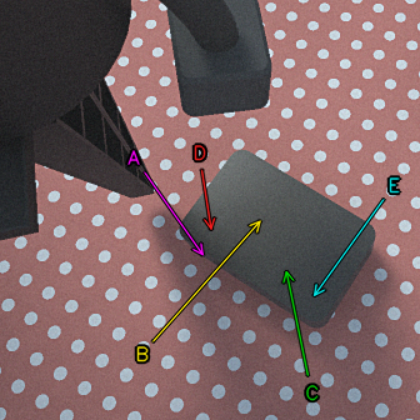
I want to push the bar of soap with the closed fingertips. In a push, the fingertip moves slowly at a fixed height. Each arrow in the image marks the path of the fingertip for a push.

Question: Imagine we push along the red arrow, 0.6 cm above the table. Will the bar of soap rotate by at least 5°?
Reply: Yes
